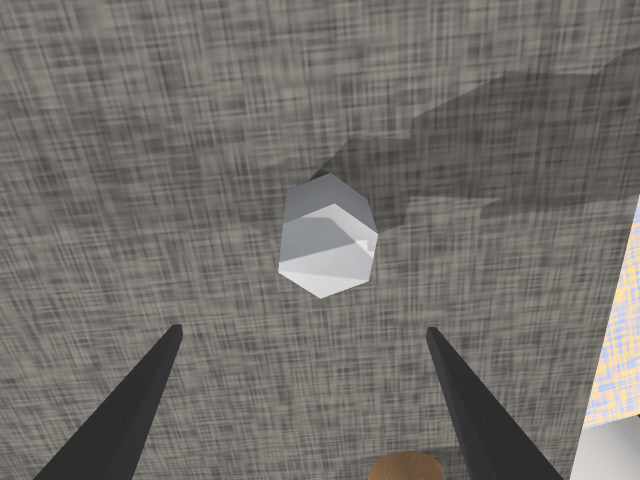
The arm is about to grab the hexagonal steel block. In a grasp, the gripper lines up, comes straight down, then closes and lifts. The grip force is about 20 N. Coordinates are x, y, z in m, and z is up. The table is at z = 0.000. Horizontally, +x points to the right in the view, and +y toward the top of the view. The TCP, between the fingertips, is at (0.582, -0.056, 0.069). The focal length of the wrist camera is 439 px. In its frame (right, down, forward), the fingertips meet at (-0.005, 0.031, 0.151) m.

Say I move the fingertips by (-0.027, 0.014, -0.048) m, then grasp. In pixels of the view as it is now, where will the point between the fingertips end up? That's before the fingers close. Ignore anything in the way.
(242, 235)

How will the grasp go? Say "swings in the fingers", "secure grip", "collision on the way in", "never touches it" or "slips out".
collision on the way in

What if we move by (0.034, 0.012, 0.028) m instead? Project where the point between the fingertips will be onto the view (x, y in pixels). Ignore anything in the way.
(428, 356)

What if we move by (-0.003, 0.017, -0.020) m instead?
(298, 258)
